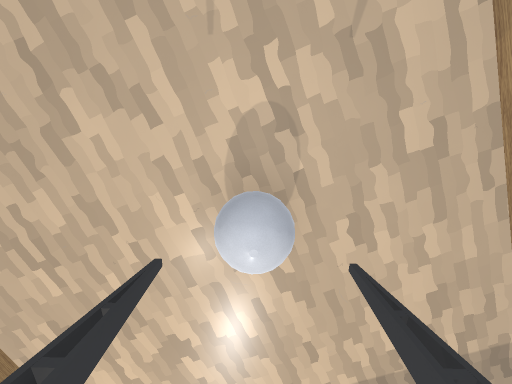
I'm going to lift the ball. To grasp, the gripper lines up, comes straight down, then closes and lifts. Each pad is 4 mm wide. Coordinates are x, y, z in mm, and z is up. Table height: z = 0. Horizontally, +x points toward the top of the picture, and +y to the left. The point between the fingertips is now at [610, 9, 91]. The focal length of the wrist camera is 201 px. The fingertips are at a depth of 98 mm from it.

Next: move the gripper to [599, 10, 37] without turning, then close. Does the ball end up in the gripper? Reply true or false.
true

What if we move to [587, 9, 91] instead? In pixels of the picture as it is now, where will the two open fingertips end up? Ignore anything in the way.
[167, 300] and [343, 305]

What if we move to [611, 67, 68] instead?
[83, 236] and [235, 240]
